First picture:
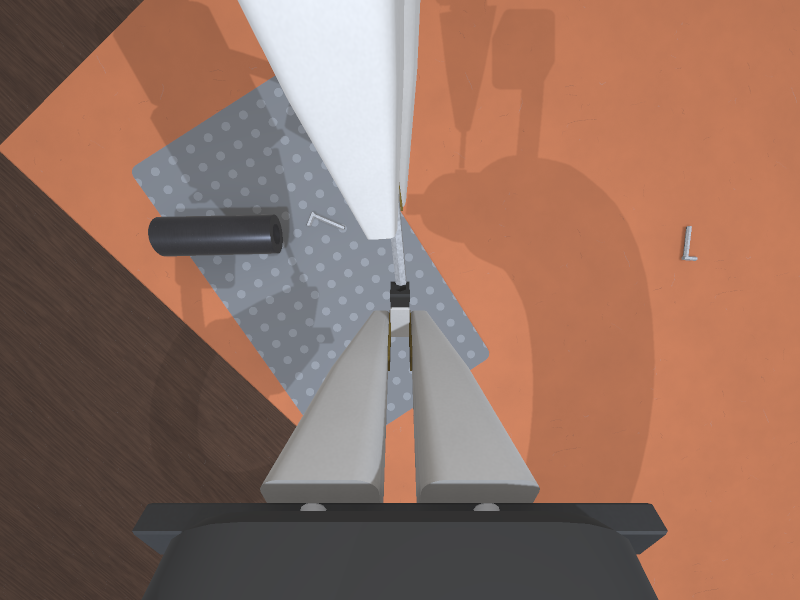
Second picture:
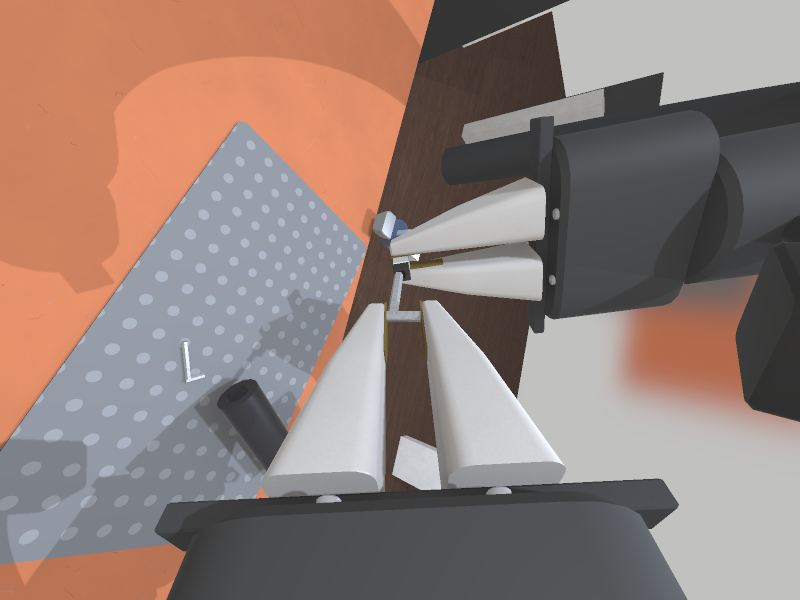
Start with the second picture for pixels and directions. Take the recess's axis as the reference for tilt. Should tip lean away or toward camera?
away
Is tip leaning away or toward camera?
toward
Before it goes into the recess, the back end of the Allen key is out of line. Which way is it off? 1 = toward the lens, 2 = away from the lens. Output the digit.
2
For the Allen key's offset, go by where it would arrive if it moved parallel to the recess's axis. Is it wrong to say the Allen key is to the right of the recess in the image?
Yes
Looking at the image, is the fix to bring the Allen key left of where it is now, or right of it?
The fix is to bring it right.
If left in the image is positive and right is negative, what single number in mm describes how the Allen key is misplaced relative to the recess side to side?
+1.5 mm
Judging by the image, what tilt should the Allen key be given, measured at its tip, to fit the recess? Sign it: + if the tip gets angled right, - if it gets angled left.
-4°
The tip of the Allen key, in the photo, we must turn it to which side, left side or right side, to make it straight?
left
